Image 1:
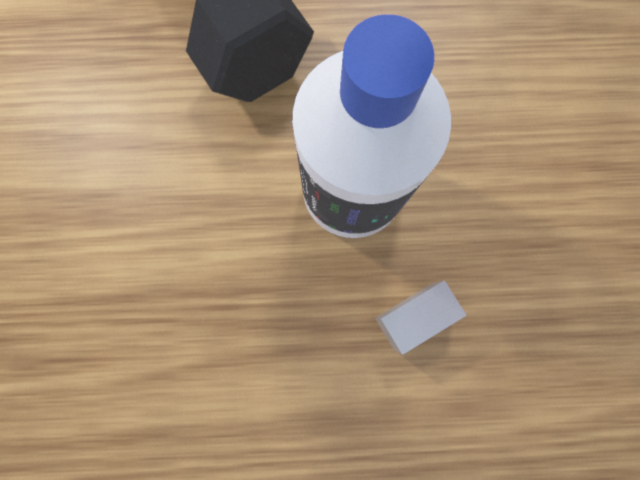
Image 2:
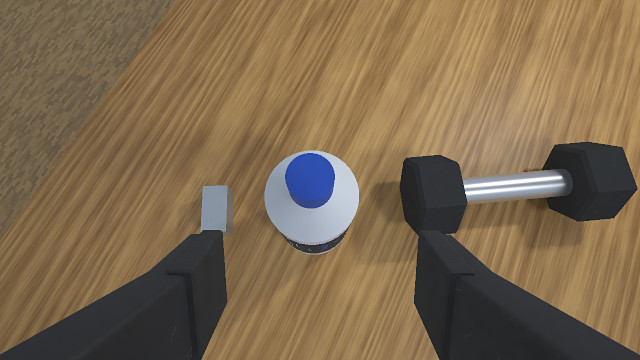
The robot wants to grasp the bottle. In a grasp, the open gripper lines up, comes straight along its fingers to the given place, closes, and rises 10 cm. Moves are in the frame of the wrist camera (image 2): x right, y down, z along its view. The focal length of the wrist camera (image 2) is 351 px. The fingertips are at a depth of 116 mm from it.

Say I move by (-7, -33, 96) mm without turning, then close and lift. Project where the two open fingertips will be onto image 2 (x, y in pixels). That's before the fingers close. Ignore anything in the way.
(256, 172) and (360, 172)

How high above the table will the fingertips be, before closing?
126 mm

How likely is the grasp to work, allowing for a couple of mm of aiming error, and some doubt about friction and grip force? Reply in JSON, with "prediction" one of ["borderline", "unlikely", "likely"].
{"prediction": "likely"}
